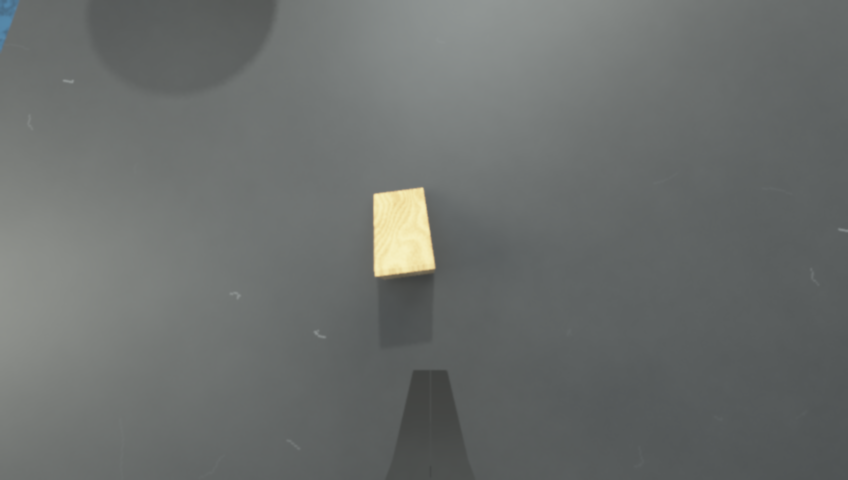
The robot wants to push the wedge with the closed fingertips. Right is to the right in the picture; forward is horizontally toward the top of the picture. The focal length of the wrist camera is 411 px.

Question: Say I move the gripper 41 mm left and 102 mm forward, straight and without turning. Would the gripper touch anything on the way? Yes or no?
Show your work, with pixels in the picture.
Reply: Path of the gripper's tip: (430, 376) to (327, 114)
Height above the table: 26 mm to 26 mm
After 37 mm, a finger hits the wedge at (376, 276).
Answer: Yes

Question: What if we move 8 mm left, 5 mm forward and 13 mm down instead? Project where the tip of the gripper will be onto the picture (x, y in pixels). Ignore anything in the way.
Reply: (410, 356)

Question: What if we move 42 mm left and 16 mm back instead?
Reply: (315, 420)

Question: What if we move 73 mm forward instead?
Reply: (429, 184)

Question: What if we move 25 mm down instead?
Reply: (430, 364)

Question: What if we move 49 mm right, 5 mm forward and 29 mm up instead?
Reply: (591, 379)
